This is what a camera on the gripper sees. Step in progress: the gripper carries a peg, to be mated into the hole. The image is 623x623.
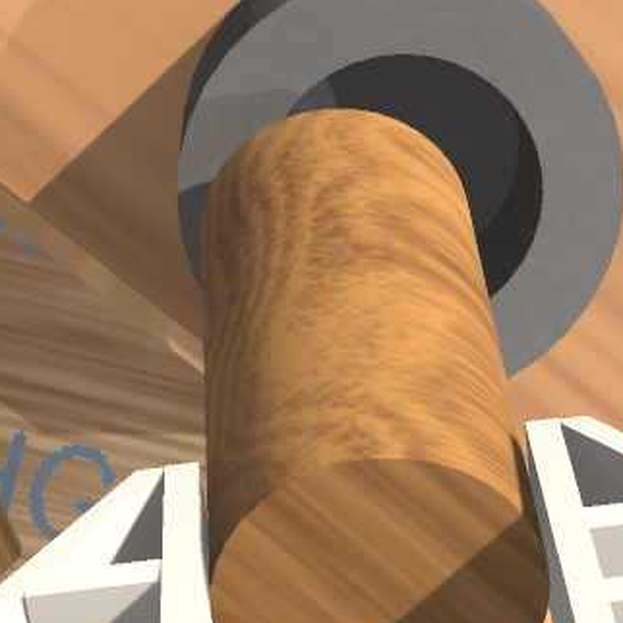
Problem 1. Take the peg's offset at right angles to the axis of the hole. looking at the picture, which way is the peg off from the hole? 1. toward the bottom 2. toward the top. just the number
1

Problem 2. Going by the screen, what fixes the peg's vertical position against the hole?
Bring it higher

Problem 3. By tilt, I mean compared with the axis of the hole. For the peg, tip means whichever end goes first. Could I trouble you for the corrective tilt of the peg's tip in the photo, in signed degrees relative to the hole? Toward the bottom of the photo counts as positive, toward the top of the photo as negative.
+14°

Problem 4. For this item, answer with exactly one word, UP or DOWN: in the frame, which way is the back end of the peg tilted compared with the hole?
DOWN

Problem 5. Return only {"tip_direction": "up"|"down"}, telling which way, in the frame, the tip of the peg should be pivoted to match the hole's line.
{"tip_direction": "down"}

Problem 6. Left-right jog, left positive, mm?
-4.6 mm
